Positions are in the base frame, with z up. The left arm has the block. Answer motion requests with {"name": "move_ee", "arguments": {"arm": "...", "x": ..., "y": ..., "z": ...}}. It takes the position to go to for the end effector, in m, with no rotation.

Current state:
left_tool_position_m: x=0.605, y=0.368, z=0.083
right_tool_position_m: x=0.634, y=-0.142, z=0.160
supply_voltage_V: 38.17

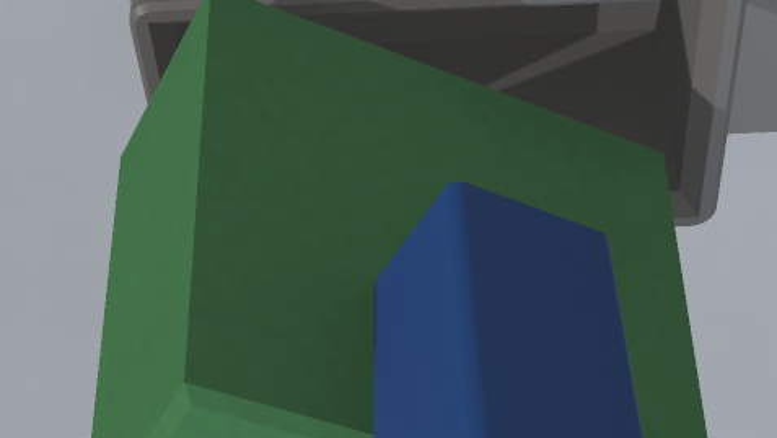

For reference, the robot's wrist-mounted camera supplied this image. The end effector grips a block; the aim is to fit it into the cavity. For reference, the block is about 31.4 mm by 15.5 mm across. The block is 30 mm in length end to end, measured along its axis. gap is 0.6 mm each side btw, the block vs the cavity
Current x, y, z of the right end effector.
x=0.634, y=-0.142, z=0.160
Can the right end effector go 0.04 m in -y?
{"name": "move_ee", "arguments": {"arm": "right", "x": 0.634, "y": -0.182, "z": 0.160}}
